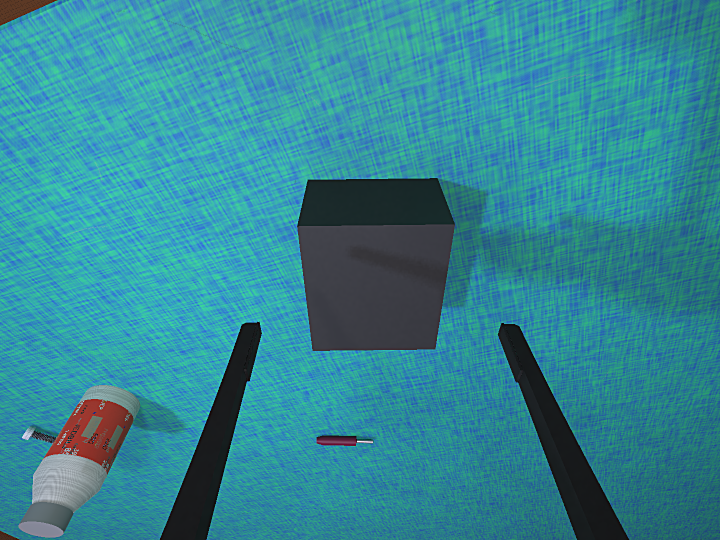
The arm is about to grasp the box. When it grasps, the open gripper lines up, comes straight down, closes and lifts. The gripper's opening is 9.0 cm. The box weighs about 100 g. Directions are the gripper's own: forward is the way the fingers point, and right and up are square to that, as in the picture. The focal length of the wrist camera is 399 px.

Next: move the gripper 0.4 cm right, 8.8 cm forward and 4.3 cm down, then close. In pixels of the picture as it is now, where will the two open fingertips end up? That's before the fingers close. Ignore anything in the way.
(304, 272) and (450, 273)

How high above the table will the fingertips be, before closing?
3.3 cm

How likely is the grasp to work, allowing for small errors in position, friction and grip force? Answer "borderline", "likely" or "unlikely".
likely
